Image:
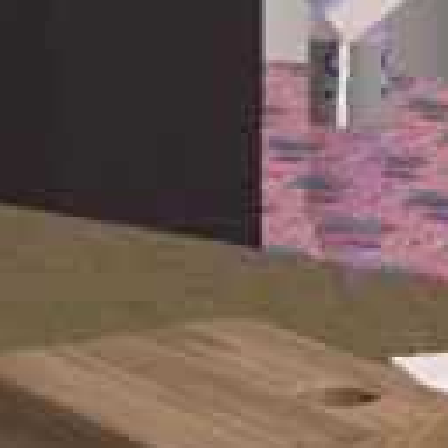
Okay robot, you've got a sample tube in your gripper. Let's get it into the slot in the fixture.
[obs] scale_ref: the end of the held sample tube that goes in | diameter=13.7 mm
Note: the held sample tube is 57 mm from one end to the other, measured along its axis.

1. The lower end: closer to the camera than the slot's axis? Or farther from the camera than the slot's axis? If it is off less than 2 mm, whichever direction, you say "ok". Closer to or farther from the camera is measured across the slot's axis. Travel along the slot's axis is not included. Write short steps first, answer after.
Lower end at (345, 282), slot at (336, 391)
Gap along the axis ≈ 17.6 mm
Pushed straight in, it lands at (343, 380)
Its miss has a component of 11.1 px farther from the camera
Scale that way ≈ 1.56 px/mm
Offset = 11.1 / 1.56 = 7.1 mm
Answer: Farther
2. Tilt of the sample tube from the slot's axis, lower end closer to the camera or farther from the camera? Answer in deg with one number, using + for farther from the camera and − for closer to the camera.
-1
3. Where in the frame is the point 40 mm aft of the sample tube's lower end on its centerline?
(349, 49)
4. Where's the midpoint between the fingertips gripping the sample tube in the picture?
(326, 16)
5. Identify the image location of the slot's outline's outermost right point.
(379, 392)
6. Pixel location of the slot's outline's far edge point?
(336, 380)
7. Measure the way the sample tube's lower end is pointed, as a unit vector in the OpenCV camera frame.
[0.00, 0.94, 0.35]
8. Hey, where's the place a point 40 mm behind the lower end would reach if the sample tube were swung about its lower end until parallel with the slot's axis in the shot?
(350, 50)
